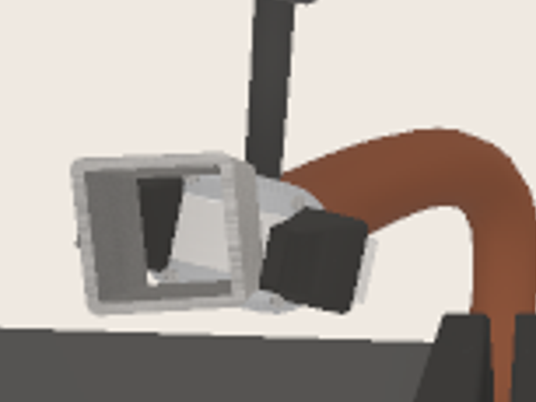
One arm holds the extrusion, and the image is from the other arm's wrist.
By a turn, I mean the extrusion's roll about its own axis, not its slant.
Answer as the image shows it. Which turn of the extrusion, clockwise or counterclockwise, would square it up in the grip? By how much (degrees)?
clockwise, 17 degrees
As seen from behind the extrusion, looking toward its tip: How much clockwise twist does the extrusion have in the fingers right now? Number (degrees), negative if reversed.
17
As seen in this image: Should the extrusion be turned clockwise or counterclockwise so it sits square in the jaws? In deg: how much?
clockwise, 17 degrees
